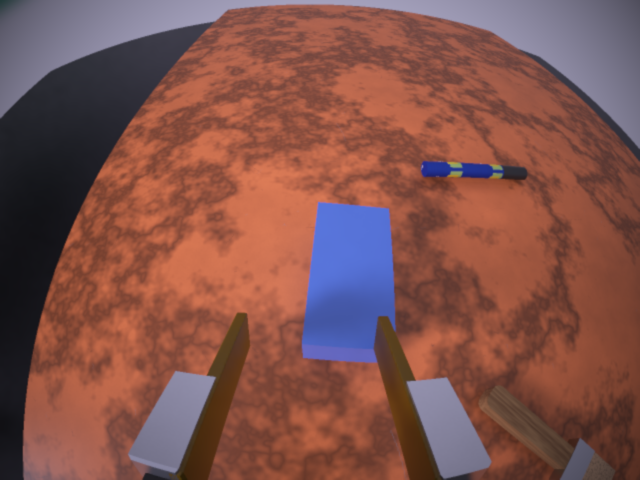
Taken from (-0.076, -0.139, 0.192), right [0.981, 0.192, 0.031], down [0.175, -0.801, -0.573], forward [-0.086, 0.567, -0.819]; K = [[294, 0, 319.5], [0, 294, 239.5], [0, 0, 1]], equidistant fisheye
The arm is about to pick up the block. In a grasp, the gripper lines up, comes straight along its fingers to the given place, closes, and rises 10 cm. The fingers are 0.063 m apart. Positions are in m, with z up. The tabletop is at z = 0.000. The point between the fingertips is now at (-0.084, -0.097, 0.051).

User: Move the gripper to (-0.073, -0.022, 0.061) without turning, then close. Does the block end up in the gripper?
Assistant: No.

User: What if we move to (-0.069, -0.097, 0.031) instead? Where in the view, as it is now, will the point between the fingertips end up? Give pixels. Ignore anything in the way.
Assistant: (339, 347)

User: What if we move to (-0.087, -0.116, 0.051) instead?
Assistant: (298, 367)
